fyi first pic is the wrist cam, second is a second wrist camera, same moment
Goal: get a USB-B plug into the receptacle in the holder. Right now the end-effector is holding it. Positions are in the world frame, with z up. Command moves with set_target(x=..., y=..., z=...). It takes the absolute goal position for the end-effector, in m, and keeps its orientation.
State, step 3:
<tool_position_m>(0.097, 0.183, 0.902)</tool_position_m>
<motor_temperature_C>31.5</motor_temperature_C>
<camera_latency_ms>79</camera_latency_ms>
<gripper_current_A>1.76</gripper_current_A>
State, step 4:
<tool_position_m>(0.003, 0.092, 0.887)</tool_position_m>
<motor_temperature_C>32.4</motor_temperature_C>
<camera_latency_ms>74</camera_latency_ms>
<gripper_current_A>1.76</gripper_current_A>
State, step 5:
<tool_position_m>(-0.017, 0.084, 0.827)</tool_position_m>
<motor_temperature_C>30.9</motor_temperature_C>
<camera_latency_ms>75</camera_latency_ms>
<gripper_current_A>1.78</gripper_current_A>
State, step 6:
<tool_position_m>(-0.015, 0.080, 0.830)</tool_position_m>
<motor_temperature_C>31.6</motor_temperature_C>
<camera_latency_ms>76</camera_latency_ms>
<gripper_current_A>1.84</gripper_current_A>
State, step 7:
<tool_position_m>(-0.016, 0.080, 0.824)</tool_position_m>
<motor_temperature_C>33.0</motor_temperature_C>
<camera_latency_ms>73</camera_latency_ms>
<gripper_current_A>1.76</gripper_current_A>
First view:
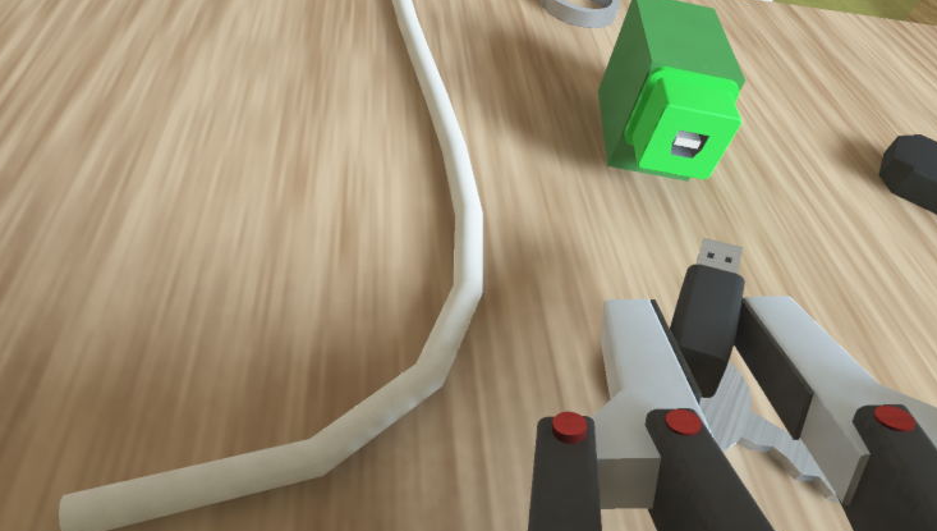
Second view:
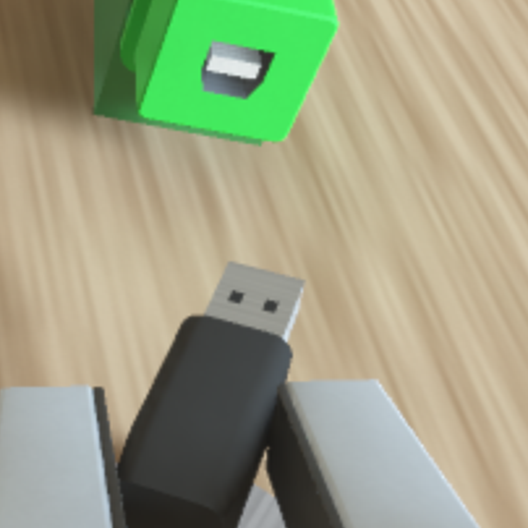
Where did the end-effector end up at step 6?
(-0.015, 0.080, 0.830)
